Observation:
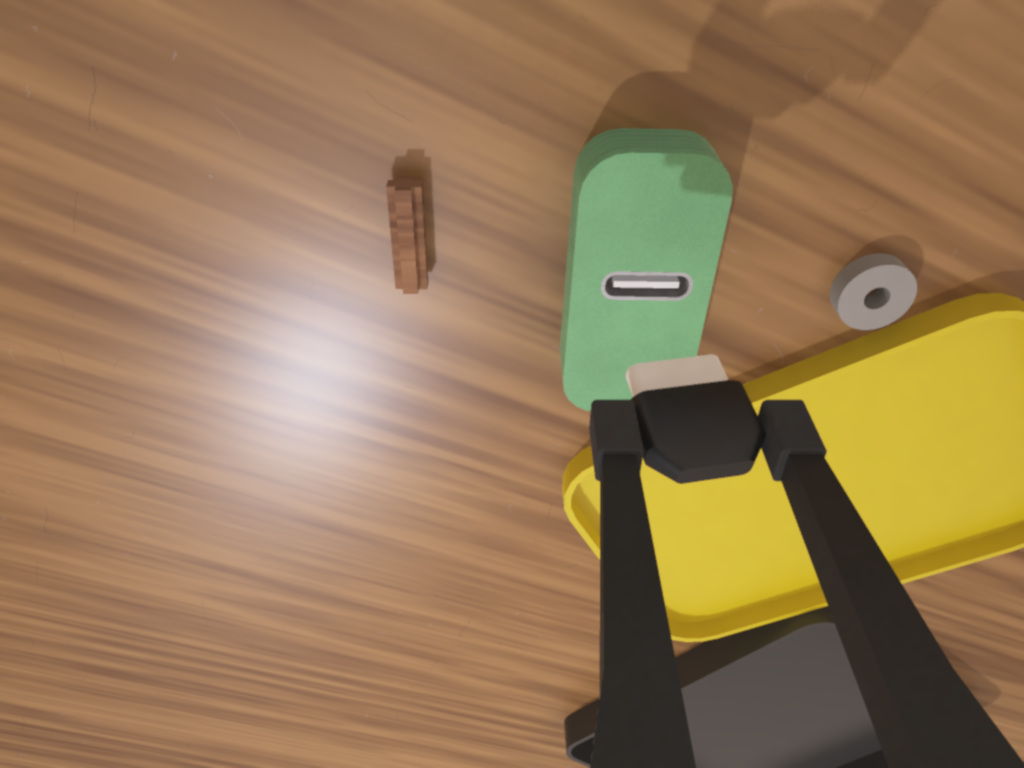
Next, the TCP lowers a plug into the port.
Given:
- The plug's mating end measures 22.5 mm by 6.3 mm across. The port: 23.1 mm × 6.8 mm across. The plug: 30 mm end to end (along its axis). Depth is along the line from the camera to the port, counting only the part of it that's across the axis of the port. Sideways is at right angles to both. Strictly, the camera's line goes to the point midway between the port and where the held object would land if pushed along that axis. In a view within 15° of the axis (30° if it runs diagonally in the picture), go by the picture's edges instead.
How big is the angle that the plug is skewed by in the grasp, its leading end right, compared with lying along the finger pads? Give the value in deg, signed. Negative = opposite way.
-9.9
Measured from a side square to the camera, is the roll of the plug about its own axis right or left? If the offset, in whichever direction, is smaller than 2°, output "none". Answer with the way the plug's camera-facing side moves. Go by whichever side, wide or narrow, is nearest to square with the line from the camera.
right
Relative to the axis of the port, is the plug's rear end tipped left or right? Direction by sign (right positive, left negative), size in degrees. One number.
4.3
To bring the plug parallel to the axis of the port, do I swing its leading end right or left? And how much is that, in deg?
right, 4.3°
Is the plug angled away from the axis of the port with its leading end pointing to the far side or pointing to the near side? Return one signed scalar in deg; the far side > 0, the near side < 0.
-15.0
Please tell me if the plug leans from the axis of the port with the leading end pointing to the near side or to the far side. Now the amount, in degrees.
near side, 15.0°
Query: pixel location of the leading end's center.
[671, 366]
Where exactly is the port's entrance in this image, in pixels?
[646, 286]
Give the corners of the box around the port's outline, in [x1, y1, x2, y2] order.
[605, 274, 688, 297]
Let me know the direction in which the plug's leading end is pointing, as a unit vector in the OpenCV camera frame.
[-0.17, -0.77, 0.62]
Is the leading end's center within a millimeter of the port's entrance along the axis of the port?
no
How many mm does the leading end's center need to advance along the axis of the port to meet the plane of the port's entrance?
36.8 mm
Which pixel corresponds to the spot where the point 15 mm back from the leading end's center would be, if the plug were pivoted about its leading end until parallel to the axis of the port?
[684, 408]
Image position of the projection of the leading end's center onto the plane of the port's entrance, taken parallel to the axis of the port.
[647, 286]
